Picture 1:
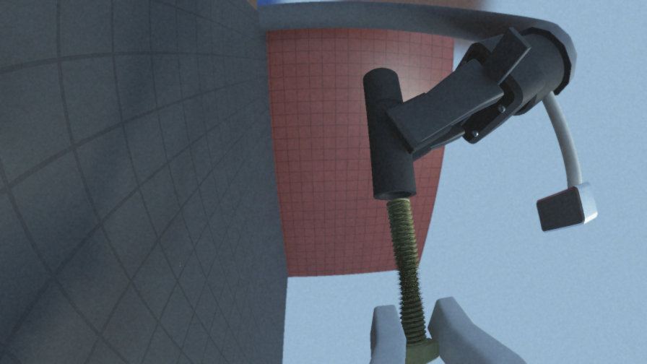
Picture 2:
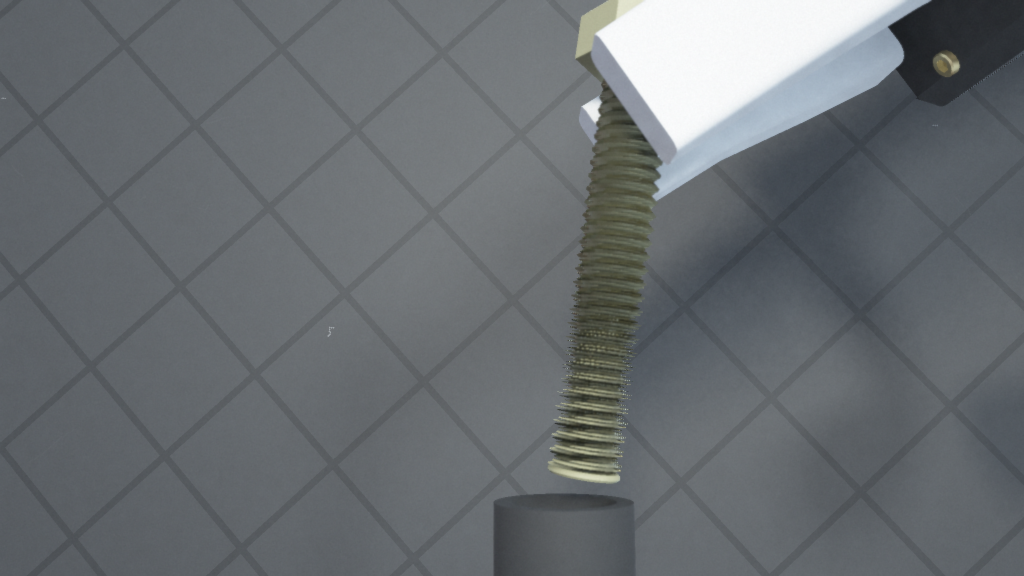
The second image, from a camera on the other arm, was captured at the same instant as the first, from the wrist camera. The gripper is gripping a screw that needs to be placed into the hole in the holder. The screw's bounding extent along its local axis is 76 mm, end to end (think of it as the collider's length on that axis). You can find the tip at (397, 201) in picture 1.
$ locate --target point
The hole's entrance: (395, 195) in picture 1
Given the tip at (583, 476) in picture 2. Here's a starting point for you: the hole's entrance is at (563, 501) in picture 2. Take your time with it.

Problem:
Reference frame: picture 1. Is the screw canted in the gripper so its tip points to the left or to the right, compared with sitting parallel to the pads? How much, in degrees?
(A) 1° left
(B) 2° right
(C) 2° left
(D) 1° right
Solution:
C

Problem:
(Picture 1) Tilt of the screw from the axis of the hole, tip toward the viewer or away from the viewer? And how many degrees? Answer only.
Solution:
Away, 8°

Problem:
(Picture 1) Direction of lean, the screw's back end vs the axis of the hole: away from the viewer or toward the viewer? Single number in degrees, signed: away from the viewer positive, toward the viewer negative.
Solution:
-8

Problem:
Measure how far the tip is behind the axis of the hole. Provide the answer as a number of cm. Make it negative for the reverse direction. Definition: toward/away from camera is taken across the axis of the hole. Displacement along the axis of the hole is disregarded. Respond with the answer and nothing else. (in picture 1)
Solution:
-0.3

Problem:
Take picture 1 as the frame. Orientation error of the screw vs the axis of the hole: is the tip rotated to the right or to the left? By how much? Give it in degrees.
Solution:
Left, 5°

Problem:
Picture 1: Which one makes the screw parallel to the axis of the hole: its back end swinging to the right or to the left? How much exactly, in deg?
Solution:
Left, 5°
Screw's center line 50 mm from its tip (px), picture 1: (411, 306)
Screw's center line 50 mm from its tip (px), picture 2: (625, 170)
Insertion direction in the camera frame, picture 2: [0.00, 0.99, -0.14]
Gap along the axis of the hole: 0.4 cm
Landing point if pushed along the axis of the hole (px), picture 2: (583, 501)
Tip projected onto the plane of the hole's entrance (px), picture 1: (397, 194)

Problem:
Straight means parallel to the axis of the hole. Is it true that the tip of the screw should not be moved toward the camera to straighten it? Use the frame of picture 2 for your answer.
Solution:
No
